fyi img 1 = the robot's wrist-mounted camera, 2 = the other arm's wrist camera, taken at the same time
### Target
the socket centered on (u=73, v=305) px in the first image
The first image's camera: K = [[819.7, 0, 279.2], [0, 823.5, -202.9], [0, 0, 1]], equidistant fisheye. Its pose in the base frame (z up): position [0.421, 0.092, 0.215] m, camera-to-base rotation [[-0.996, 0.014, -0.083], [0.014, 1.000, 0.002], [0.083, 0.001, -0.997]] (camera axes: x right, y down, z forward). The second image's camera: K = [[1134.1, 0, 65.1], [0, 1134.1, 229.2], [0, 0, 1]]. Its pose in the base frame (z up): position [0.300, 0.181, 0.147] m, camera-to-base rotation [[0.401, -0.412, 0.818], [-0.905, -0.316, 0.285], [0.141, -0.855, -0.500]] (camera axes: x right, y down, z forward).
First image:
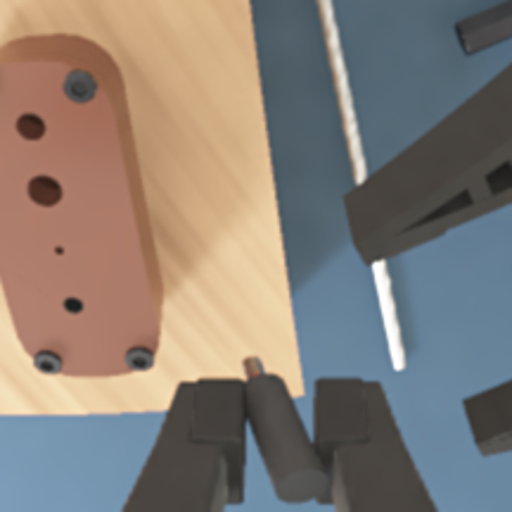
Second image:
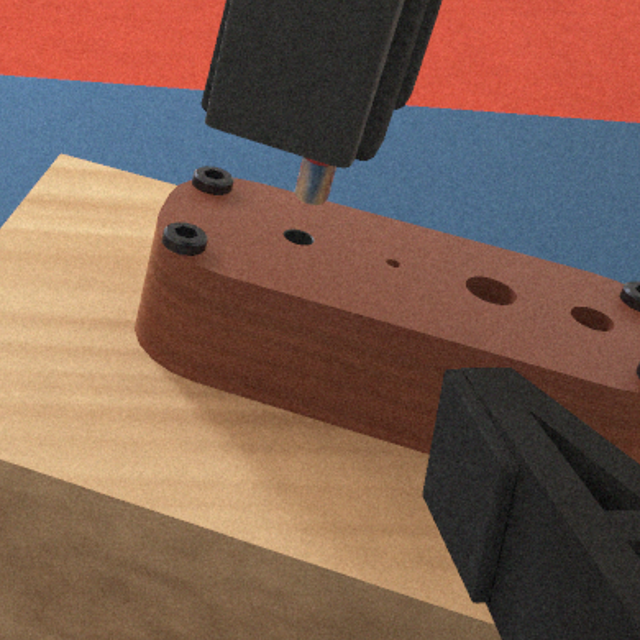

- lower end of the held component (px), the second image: (311, 195)
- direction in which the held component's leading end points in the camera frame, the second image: [-0.07, 0.77, 0.63]
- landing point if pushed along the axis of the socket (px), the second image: (261, 370)
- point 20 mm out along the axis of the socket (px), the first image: (59, 361)
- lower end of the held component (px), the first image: (251, 362)
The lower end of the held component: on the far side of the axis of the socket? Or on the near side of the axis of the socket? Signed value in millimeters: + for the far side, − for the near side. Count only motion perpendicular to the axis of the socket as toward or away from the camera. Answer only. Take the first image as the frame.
-9.0
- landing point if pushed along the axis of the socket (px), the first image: (245, 290)
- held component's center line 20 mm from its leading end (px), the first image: (279, 432)
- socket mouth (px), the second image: (298, 237)
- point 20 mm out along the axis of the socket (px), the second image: (332, 117)
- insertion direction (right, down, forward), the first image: [-0.08, 0.00, 1.00]
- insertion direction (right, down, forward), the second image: [-0.14, 0.85, 0.50]
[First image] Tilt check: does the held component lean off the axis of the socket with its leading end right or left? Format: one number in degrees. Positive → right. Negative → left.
-10
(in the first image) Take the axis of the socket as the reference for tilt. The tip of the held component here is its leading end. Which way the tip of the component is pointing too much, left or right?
It points too much to the left.
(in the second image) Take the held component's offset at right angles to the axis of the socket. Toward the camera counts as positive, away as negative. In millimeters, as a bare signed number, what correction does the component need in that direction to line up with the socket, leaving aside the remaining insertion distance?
-36.7
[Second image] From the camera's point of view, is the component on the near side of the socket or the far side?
The near side.
